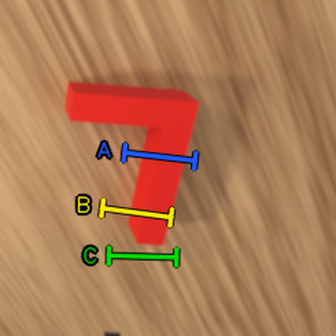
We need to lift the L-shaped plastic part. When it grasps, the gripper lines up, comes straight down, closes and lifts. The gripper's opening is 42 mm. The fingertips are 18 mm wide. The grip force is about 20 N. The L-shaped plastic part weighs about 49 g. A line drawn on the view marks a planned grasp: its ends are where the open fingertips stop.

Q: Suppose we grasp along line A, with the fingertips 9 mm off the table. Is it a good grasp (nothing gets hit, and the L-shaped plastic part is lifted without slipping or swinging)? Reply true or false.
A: true
